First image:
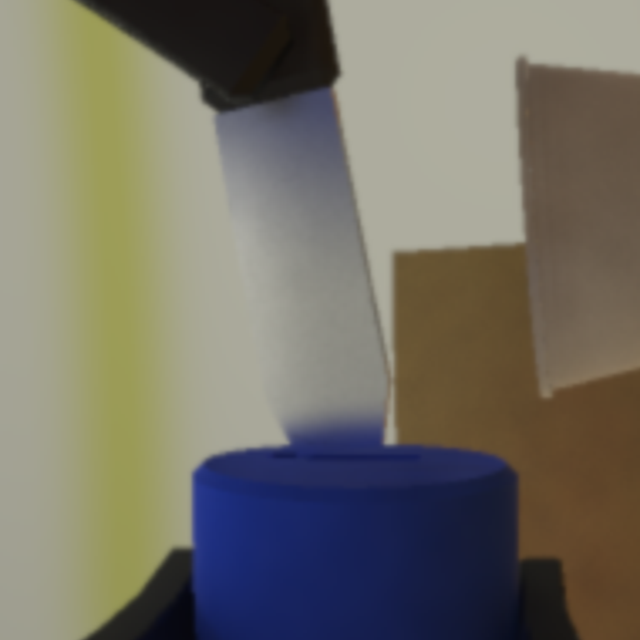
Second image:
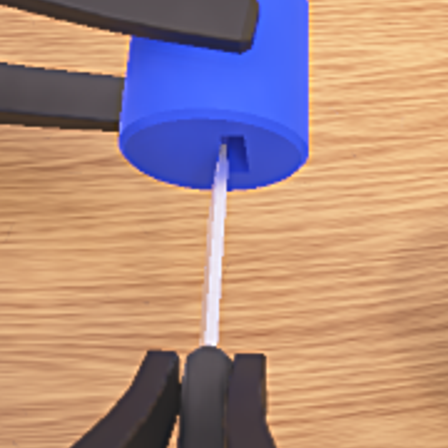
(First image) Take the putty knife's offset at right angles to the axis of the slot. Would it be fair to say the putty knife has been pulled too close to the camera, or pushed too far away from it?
pulled

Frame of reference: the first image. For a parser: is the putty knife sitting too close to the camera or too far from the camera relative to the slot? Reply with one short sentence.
It is too close to the camera.

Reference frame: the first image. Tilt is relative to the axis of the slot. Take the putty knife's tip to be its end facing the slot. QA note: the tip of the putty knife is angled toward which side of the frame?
Right
